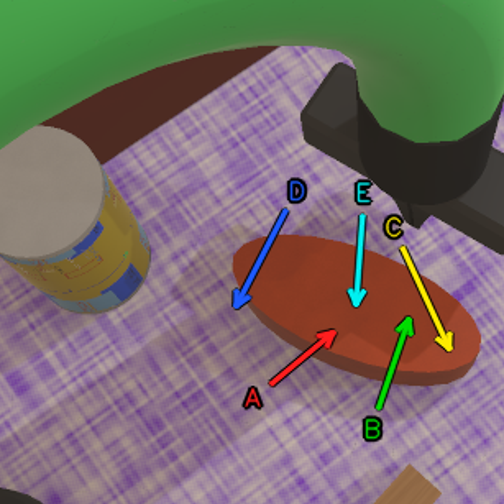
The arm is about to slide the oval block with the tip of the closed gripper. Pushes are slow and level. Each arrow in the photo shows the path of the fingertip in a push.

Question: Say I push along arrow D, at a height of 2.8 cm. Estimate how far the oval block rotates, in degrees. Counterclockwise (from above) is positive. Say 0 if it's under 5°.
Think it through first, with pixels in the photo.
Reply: The push goes from (285, 210) to (236, 305).
In the photo, it goes mostly down.
The center of mass is at (356, 311).
The push's line passes left of the center of mass.
Pushing down, left of the center of mass, turns it counterclockwise.
Answer: 27
